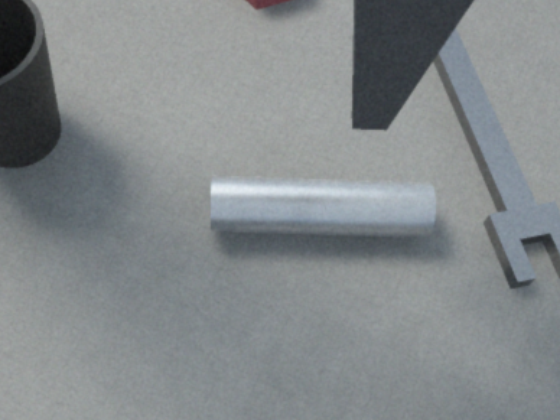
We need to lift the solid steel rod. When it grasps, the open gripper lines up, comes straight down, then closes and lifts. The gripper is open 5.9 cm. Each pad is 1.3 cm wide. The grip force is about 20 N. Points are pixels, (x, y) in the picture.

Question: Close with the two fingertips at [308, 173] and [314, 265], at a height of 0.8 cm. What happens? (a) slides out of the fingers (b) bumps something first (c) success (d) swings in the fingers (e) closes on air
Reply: c
